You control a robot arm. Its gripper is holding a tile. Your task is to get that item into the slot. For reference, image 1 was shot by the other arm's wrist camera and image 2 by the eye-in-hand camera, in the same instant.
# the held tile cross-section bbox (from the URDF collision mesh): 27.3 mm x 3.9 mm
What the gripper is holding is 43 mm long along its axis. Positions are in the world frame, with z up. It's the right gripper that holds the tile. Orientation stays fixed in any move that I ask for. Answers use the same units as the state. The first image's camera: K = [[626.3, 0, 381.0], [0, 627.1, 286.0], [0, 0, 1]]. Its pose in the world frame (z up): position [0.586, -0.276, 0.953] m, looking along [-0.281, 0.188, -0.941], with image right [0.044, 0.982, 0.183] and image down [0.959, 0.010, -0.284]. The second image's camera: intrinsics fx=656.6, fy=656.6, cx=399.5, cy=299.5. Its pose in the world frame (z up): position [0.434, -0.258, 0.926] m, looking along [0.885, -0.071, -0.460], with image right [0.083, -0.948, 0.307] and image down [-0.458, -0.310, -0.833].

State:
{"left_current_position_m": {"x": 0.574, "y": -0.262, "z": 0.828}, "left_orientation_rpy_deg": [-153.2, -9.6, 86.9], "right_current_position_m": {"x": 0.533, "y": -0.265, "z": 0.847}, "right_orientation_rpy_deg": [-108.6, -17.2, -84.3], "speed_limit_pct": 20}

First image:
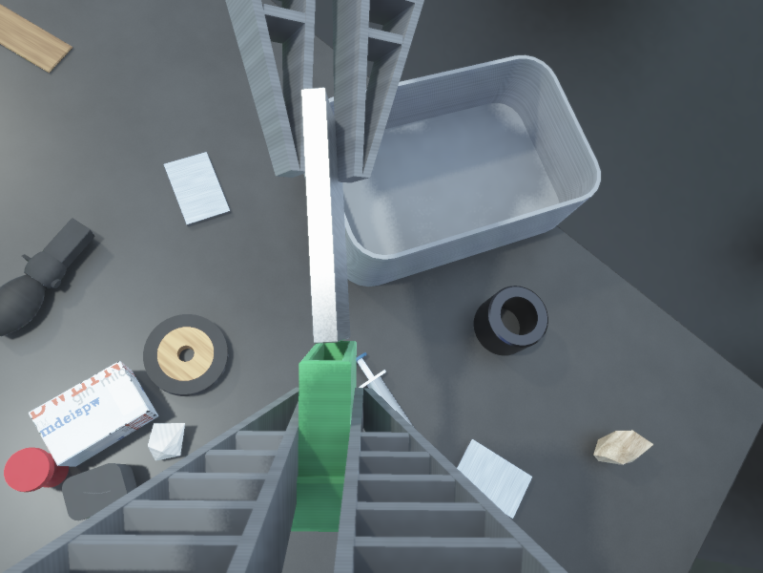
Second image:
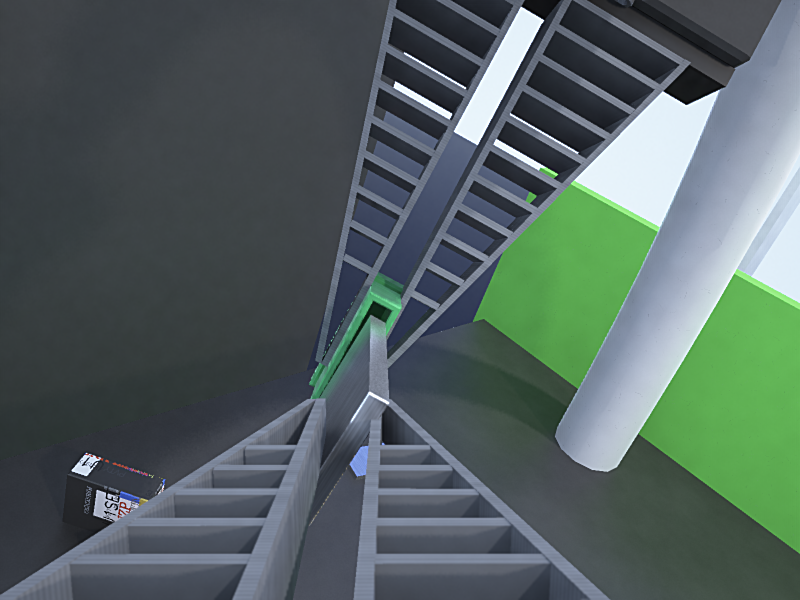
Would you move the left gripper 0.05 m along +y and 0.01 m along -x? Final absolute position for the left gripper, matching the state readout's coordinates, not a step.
{"x": 0.564, "y": -0.212, "z": 0.828}
